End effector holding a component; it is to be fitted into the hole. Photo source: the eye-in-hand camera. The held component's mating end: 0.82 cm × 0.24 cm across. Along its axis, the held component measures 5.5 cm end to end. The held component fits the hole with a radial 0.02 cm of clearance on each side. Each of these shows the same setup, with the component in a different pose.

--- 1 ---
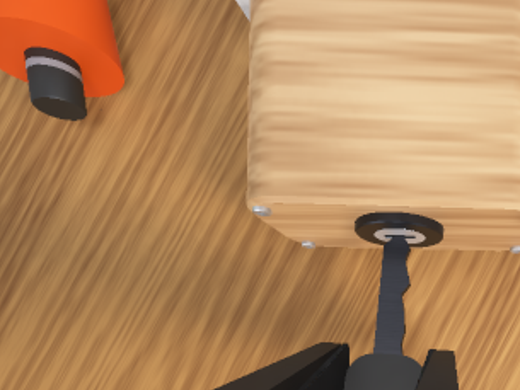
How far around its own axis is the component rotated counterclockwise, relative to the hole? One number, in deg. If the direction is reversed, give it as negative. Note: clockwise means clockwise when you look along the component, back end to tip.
0.0

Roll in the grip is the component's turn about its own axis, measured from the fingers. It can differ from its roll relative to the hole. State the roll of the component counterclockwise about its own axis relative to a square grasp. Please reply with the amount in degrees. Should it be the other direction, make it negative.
0.0

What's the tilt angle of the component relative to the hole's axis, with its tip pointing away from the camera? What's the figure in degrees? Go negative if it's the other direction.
6.5

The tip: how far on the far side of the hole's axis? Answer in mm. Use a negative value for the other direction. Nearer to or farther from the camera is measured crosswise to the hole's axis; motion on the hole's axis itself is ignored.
0
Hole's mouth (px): [400, 236]
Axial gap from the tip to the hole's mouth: 0 mm

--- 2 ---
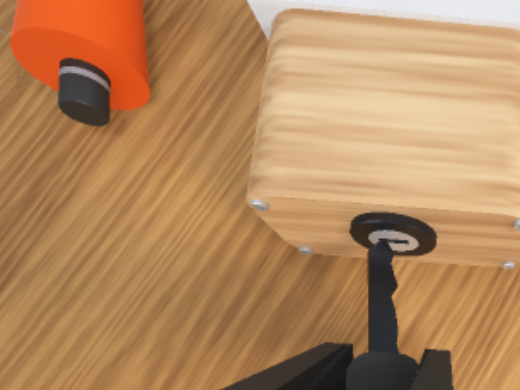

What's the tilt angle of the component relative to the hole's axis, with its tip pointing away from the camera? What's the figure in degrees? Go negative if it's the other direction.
8.4

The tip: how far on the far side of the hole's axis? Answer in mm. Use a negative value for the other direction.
2
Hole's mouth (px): [393, 241]
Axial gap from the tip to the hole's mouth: 0 mm

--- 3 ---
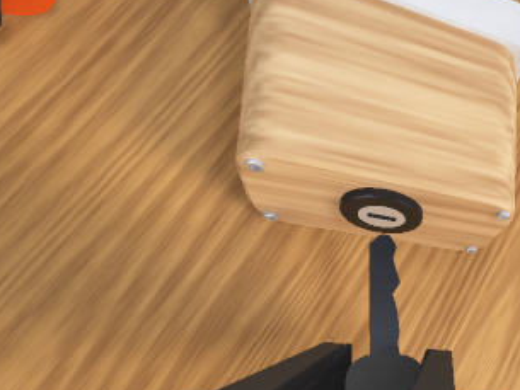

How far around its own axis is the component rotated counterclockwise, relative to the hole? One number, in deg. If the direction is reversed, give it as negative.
-2.9

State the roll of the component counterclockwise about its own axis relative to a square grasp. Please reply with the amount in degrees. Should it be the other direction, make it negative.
-21.6

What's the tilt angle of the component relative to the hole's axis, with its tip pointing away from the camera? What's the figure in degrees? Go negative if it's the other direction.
-0.1

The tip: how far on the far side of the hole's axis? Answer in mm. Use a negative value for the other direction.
-10
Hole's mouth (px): [381, 217]
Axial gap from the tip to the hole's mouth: 10 mm

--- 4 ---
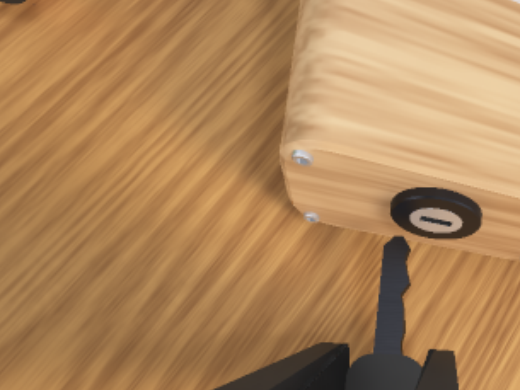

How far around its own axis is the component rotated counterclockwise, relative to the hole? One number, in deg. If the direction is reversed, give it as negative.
21.7

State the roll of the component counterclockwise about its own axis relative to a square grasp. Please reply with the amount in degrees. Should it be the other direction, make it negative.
4.7

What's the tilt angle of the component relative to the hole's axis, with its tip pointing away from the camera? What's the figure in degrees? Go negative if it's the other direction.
0.0

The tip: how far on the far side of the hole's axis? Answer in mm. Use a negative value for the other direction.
8
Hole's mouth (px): [436, 221]
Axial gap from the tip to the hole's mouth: 3 mm

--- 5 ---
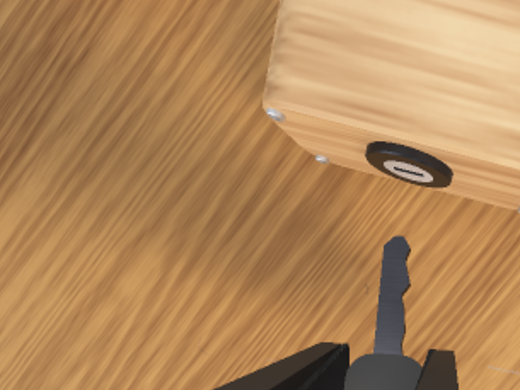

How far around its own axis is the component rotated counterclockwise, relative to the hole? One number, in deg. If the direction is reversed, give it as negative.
0.0

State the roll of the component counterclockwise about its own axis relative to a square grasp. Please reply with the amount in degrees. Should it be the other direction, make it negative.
0.0

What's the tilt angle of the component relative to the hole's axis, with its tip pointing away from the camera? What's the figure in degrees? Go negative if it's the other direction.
16.0

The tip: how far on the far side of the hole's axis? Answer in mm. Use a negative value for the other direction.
-3
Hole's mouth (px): [408, 171]
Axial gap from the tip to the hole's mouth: 19 mm

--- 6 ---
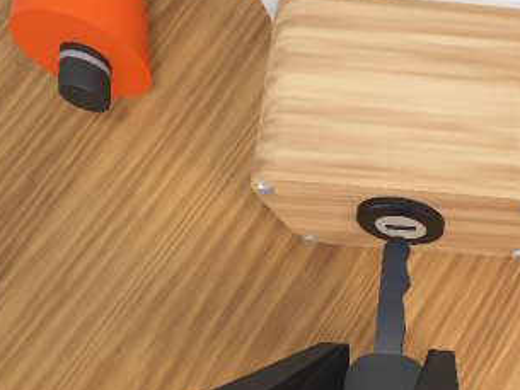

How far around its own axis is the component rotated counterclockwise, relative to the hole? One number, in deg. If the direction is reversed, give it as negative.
0.0

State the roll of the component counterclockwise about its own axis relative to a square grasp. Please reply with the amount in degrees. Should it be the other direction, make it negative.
0.0

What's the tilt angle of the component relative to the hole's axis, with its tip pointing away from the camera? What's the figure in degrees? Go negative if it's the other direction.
0.0

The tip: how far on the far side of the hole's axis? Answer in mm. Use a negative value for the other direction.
0
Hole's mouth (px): [401, 227]
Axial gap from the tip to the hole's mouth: 3 mm

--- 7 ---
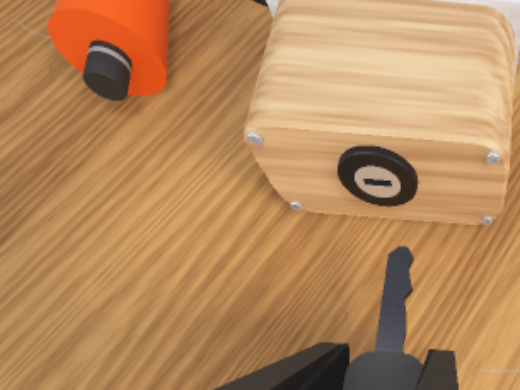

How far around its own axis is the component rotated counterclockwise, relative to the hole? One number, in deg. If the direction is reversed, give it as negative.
0.0

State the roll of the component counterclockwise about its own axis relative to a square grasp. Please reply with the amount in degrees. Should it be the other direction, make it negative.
0.0

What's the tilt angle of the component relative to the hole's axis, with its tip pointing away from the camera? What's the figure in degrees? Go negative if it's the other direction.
2.1
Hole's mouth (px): [377, 182]
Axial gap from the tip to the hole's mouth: 22 mm

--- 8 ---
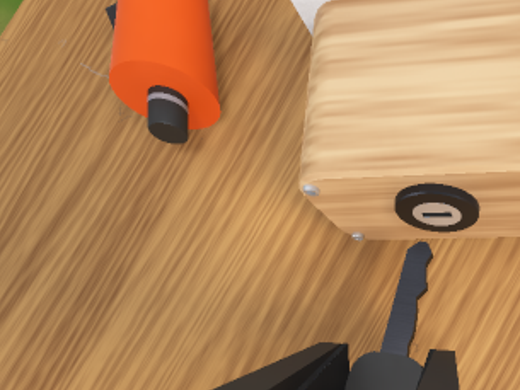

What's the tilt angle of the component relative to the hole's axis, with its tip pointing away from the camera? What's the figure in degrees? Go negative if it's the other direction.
2.4
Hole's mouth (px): [437, 214]
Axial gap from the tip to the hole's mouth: 9 mm
